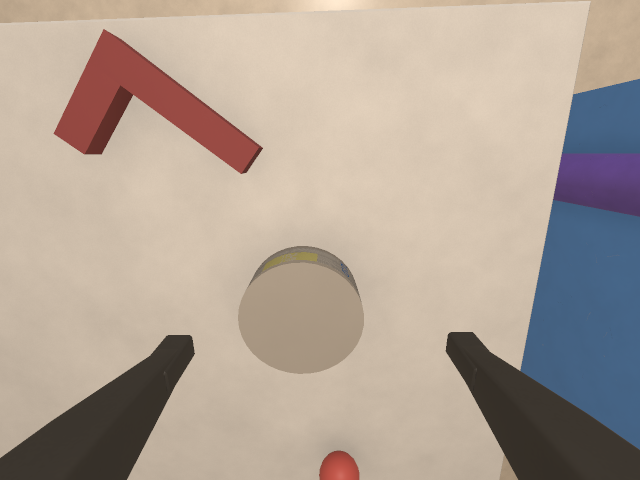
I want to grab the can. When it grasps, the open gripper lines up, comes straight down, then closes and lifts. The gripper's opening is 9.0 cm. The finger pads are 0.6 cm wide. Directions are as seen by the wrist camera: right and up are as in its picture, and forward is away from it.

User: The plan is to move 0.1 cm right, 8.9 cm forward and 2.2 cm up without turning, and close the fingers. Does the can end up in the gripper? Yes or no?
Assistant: No
